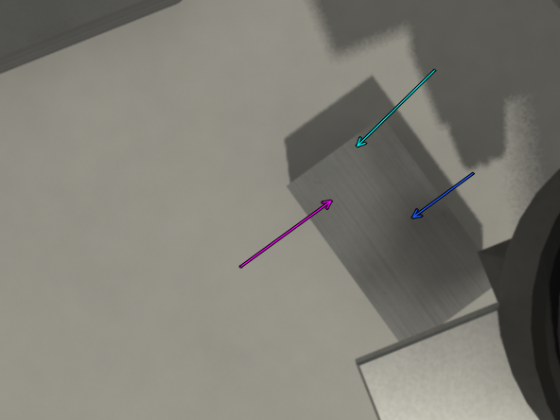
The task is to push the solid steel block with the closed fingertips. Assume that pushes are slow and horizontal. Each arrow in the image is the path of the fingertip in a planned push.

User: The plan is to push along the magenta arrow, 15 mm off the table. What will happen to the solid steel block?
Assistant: It slides, and turns clockwise by about 20° (seen from above).

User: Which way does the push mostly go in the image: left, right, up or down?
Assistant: right
